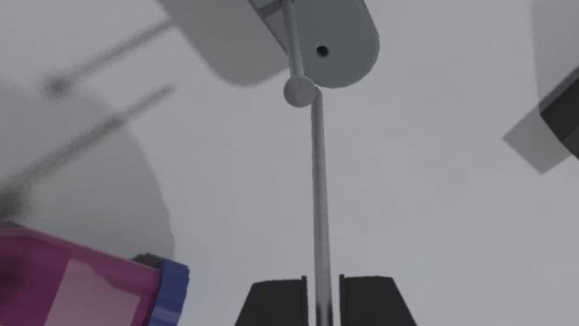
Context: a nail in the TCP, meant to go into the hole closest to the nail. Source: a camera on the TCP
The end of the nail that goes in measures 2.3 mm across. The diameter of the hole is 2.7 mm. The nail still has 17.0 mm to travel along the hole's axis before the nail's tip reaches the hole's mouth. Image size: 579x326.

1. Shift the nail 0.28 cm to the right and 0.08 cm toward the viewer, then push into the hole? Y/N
No. Tilt the nail's back end 4.1° to the right and 3.7° toward the viewer, pivoting on its tip. Then make that move, and guide it straight in.
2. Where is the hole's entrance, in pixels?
(322, 51)
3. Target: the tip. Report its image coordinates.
(316, 86)
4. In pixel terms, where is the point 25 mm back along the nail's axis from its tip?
(318, 150)
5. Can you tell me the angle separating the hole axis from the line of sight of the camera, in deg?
20.1°
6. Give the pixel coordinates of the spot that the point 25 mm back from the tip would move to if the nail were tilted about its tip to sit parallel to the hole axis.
(326, 140)
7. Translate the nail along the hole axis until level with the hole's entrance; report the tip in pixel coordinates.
(310, 57)
